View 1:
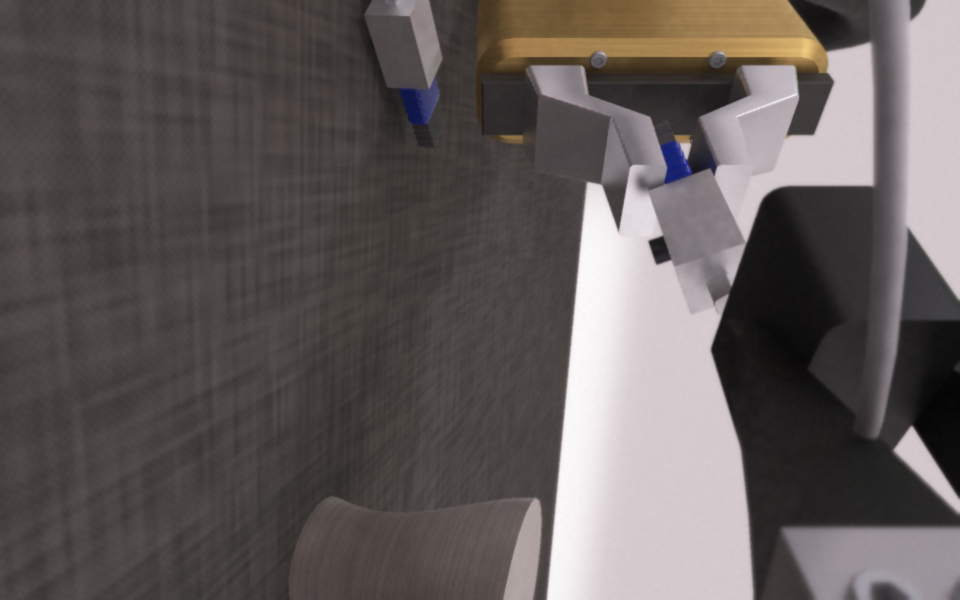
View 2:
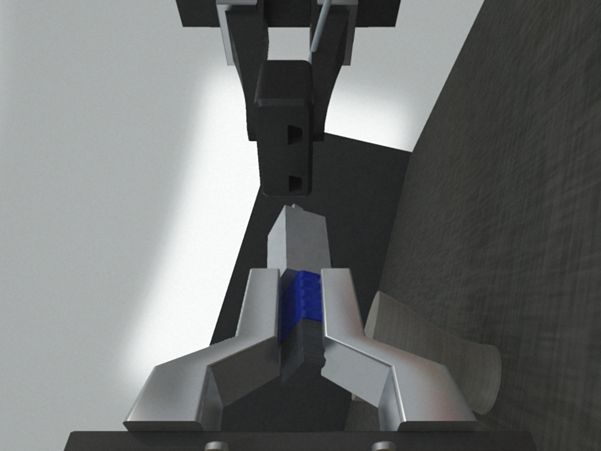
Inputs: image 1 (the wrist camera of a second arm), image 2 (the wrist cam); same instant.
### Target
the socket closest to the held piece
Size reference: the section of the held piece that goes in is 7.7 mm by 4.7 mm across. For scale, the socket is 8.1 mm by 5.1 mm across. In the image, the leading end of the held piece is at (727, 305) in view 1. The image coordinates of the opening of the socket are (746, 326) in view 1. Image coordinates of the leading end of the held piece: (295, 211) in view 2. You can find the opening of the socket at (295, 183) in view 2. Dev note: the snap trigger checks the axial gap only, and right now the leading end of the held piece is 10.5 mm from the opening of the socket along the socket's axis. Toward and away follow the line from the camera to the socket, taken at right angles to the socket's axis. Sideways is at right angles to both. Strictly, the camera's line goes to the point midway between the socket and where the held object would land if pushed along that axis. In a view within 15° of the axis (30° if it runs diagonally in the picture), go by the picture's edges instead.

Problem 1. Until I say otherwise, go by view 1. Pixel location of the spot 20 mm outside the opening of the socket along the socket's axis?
(721, 258)
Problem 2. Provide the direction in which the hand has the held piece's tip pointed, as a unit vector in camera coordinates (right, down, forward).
[0.04, 0.70, -0.71]
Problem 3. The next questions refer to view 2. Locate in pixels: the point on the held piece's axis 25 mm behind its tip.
(297, 263)
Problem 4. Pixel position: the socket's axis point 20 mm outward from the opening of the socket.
(294, 220)
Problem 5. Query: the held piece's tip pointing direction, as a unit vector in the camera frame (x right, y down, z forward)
[-0.04, -0.71, 0.71]
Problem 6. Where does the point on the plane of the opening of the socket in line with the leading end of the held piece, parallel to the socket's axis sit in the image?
(295, 193)
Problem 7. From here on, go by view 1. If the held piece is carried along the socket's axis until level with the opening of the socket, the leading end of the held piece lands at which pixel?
(740, 342)
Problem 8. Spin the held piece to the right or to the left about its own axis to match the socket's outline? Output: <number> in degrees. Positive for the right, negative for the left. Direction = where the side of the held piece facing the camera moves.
24
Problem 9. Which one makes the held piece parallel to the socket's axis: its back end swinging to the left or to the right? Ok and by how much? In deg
right, 2°
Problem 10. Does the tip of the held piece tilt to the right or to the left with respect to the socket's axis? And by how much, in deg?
right, 2°
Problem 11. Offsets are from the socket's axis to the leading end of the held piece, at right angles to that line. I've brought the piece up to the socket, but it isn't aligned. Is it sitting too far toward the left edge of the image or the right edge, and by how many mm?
The left edge, 2.2 mm
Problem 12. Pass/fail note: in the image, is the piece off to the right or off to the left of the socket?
Off to the left
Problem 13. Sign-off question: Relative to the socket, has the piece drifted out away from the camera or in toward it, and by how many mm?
Out away from the camera, 4.3 mm
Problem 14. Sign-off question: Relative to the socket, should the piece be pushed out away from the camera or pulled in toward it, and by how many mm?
In toward the camera, 4.3 mm
